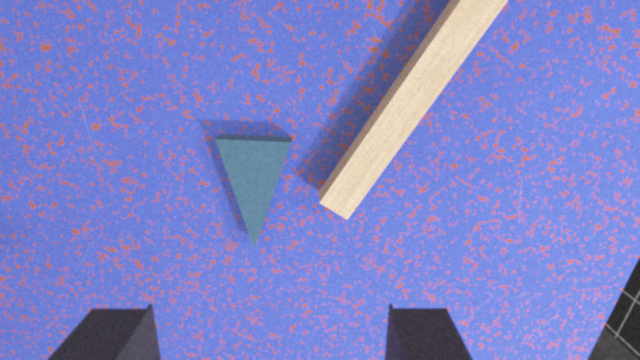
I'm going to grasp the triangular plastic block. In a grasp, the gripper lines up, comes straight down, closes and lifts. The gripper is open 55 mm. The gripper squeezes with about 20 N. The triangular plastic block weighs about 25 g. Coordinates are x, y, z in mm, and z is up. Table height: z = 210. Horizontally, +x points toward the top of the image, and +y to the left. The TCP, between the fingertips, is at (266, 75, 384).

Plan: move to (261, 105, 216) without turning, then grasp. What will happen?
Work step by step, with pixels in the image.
Open fingertips: (213, 163) and (295, 164)
Their height above the table: 6 mm
Way in: clear.
The fingers overlap it by 9 mm from their tips.
Width at the pads: 42 mm
Once gripped, the pads press on it about 15° from head-on.
Weight: about 25 g
Center of mass: (255, 175), 8 mm horizontally from the middle of where it's gripped
The pads can hold that.
Answer: It's held firmly, and lifts cleanly.

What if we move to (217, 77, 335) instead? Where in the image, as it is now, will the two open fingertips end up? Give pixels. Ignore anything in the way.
(217, 347) and (352, 346)
